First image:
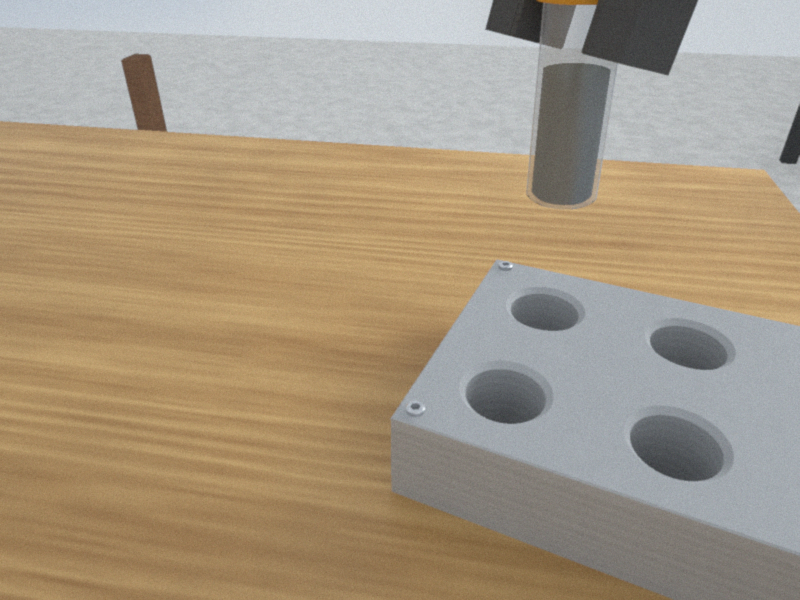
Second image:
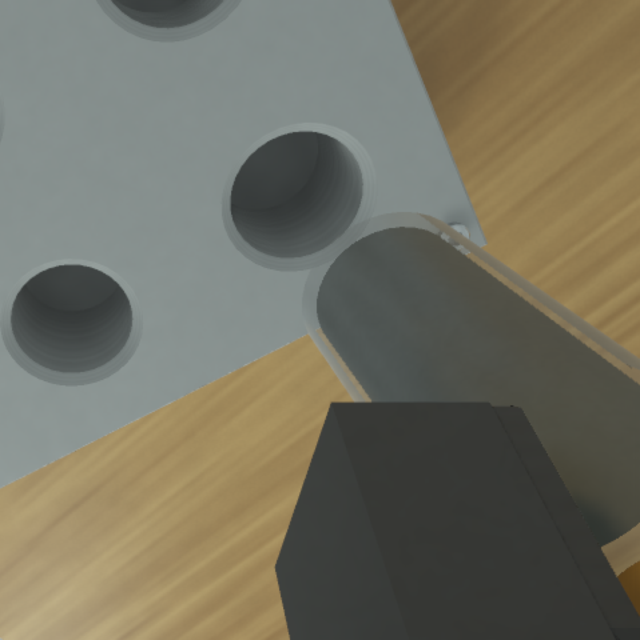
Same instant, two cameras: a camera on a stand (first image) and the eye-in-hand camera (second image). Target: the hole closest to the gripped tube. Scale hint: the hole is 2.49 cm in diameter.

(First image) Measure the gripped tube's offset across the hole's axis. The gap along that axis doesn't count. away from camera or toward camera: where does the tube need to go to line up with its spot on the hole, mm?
away from camera, 2.3 mm
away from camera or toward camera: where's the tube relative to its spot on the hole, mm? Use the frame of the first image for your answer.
toward camera, 2.3 mm
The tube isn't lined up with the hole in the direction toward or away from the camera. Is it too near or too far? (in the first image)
Too near
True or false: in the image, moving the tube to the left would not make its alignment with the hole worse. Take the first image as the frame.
False
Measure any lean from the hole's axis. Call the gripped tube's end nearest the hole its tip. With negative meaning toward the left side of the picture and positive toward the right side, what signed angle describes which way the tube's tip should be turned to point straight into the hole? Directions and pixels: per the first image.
-2°
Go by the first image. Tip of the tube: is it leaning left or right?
Right.
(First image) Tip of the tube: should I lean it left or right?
Left.
